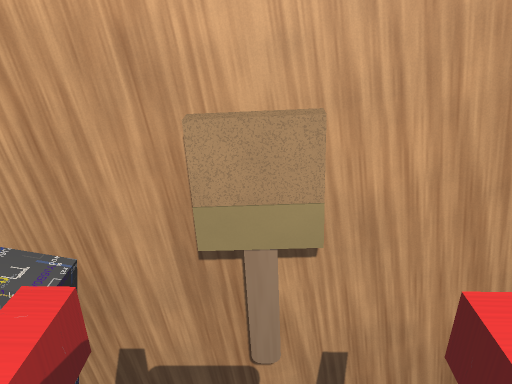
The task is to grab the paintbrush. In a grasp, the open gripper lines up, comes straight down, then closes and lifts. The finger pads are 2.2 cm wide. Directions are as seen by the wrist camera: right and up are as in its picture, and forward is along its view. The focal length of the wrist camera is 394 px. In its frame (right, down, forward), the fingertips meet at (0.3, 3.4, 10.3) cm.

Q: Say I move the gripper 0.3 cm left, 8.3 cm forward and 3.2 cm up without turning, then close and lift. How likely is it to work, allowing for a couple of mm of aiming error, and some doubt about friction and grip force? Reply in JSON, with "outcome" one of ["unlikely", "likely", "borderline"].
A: {"outcome": "unlikely"}

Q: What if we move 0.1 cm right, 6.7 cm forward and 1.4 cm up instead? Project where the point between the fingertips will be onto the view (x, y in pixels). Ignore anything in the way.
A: (265, 238)

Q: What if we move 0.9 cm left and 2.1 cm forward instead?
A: (234, 299)

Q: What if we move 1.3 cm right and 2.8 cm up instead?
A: (316, 214)
